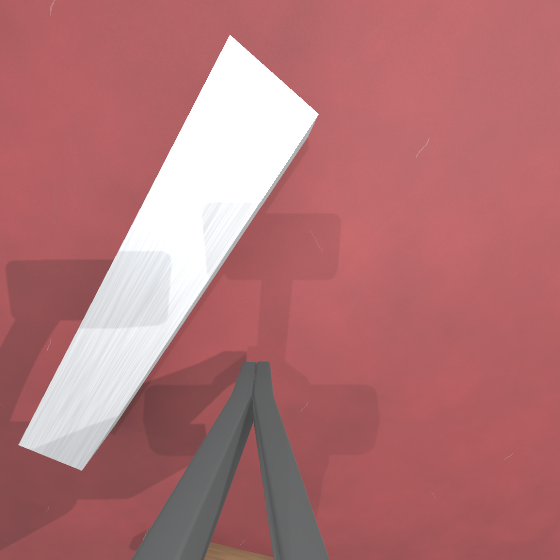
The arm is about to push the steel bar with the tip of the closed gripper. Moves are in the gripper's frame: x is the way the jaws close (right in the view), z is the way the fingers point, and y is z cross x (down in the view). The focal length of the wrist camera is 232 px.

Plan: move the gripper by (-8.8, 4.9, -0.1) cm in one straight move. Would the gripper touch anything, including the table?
Yes

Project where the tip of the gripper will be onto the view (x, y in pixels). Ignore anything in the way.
(100, 450)

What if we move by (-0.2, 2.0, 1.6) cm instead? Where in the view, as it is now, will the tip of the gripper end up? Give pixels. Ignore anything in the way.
(256, 384)

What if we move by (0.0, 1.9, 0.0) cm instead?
(257, 405)

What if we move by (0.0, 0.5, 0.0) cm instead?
(257, 383)
